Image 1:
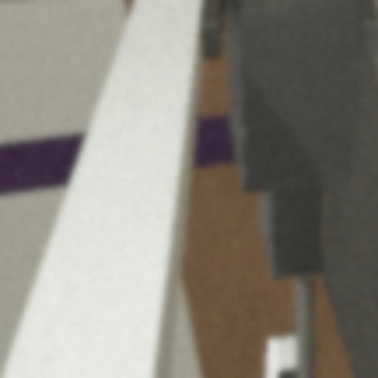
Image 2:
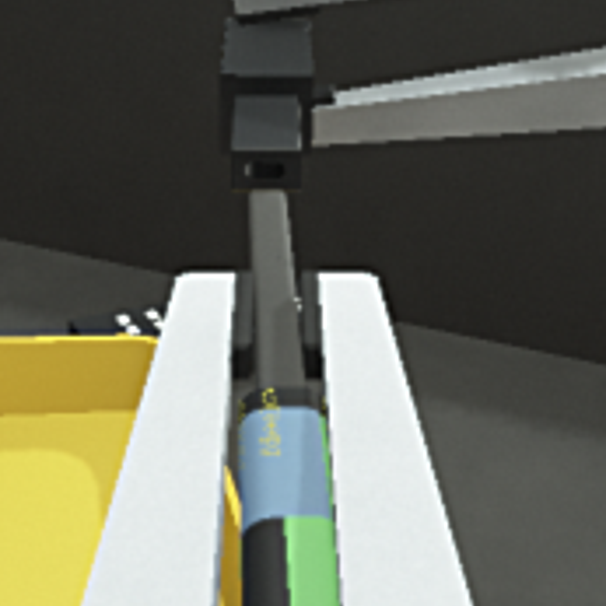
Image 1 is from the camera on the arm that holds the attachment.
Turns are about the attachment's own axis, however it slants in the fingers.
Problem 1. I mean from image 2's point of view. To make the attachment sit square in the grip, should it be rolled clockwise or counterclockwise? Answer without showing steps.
counterclockwise
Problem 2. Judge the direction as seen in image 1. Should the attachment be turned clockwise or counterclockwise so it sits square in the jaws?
clockwise
